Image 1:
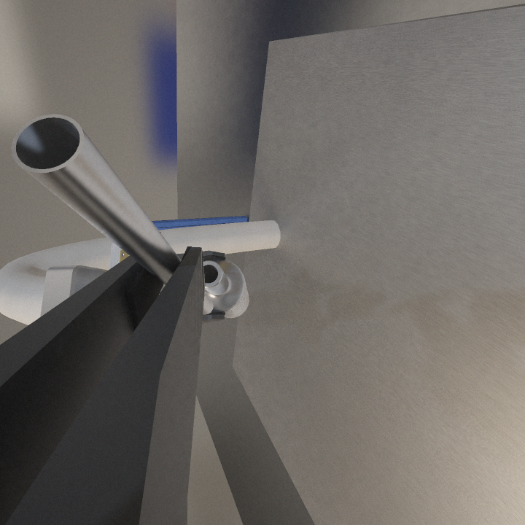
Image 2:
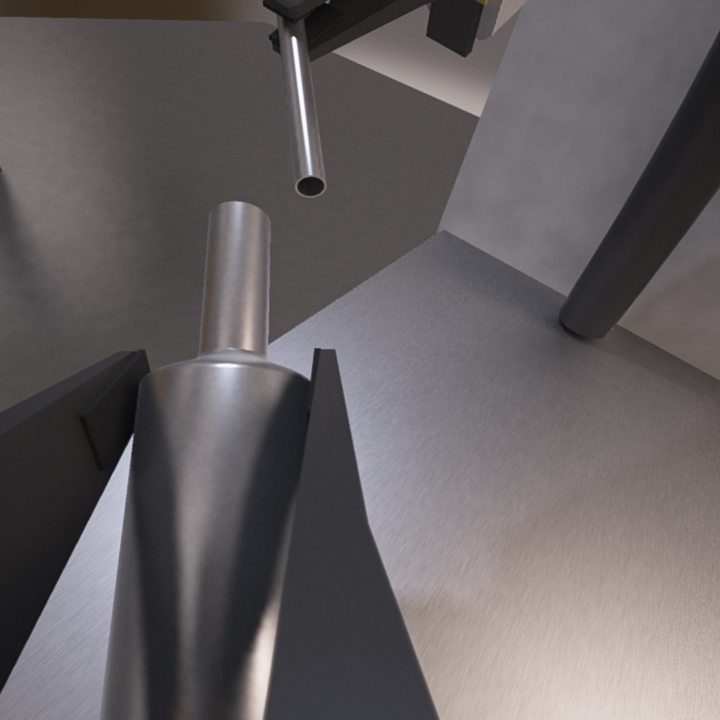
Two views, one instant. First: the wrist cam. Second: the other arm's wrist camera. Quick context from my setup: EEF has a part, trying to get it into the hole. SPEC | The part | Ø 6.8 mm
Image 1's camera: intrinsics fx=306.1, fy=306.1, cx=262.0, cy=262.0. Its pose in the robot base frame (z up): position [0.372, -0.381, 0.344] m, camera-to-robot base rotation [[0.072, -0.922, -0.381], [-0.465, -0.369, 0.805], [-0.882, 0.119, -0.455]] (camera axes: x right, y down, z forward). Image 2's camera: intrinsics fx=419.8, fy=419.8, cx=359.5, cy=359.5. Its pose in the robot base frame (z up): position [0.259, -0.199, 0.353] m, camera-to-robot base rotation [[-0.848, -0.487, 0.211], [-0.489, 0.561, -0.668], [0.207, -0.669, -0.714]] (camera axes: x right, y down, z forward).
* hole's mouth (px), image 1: (208, 273)
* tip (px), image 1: (205, 306)
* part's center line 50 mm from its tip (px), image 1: (174, 274)
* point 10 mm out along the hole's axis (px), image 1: (204, 269)
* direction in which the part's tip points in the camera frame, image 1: [-0.03, 0.30, 0.95]
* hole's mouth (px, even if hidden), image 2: (240, 219)
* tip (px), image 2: (310, 186)
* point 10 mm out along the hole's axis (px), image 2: (242, 181)
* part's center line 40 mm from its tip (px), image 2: (294, 56)
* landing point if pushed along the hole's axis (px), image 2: (311, 218)
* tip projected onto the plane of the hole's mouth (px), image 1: (208, 307)
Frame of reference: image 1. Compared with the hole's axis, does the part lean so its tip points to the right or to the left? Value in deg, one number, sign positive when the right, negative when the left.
0
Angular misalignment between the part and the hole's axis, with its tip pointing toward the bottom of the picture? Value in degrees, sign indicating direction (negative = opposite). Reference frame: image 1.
+5
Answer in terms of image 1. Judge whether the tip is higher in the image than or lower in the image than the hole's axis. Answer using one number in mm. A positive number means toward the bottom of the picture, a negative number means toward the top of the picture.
+14.8
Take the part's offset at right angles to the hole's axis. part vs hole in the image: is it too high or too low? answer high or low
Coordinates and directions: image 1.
low
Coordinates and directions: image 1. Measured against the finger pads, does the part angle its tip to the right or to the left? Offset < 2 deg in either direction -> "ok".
ok
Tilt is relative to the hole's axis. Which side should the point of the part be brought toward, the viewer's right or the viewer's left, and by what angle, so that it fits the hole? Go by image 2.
The viewer's left, 5°
